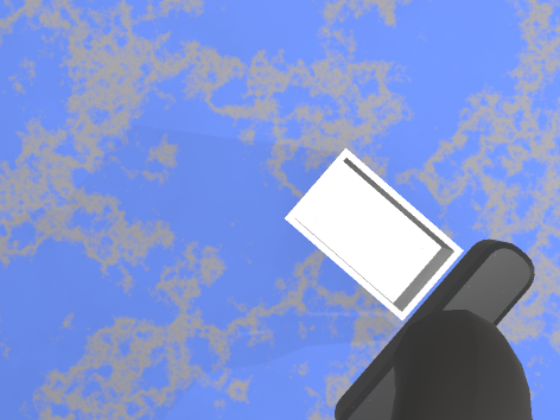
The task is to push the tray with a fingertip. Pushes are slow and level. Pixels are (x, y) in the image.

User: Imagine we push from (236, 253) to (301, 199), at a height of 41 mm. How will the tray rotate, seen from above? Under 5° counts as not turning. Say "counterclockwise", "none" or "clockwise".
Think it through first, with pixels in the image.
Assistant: In the image, it goes mostly right.
The center of mass is at (369, 232).
The push's line passes above the center of mass.
Pushing right, above the center of mass, turns it clockwise.
Answer: clockwise
